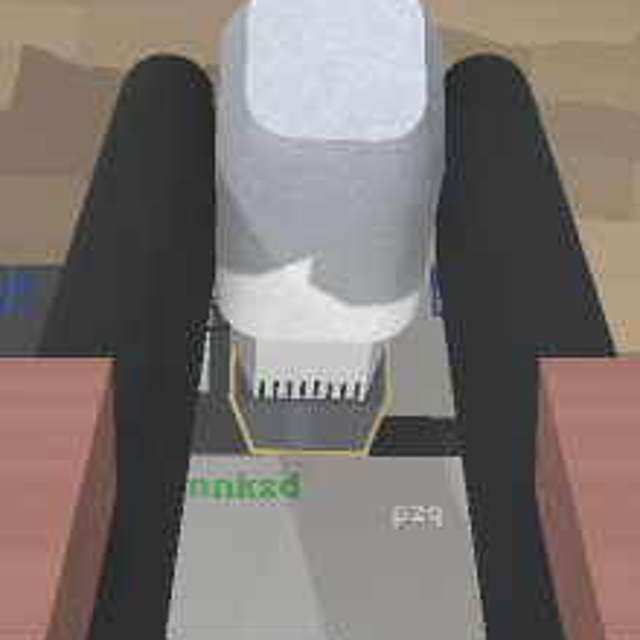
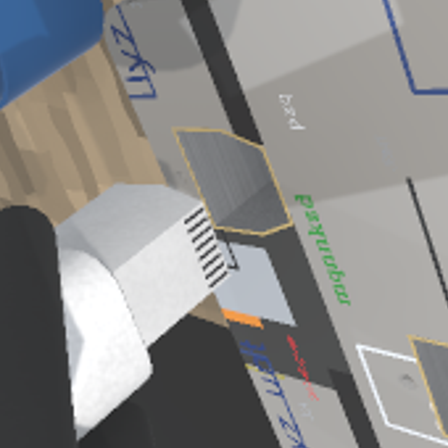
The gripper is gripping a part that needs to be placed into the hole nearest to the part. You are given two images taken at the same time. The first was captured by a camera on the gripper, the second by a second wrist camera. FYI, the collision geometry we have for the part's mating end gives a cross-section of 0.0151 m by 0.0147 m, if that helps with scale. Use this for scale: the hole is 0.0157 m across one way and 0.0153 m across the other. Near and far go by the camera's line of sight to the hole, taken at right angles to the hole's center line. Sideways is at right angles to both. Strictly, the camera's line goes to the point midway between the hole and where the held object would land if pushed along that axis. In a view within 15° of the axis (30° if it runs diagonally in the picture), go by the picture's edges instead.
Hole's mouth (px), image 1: (309, 384)
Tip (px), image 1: (309, 330)
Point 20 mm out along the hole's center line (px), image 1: (308, 279)
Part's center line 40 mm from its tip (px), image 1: (330, 111)
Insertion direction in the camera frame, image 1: [0.00, 0.61, 0.79]
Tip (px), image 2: (175, 235)
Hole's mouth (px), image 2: (233, 182)
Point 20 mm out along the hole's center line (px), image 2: (129, 266)
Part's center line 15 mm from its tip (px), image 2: (95, 298)
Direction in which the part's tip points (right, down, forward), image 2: [0.72, -0.52, 0.46]
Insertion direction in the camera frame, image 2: [0.74, -0.56, 0.37]
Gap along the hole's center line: 1.25 cm
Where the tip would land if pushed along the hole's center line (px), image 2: (239, 183)
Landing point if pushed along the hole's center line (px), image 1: (309, 394)
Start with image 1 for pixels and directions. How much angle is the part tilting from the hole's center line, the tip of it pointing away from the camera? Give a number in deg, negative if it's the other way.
5
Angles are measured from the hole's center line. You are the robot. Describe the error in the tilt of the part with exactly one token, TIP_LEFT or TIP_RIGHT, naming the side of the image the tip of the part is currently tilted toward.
TIP_LEFT
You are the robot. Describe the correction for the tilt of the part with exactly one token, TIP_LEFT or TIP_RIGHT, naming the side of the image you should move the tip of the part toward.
TIP_RIGHT
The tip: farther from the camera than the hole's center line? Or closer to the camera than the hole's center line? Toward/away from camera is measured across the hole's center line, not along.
Closer
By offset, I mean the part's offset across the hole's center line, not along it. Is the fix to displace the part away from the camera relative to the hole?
Yes
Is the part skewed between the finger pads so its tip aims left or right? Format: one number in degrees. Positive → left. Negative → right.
3
